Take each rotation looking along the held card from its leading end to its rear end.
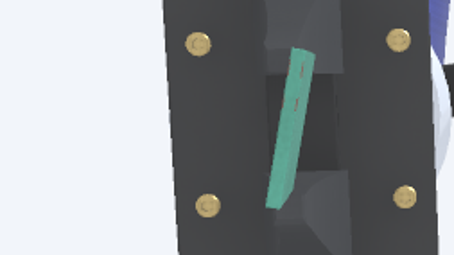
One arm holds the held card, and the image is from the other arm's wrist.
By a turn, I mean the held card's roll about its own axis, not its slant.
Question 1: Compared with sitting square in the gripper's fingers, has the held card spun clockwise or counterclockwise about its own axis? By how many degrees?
12.1 degrees clockwise
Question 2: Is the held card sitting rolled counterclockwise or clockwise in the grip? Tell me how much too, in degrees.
12.1 degrees clockwise
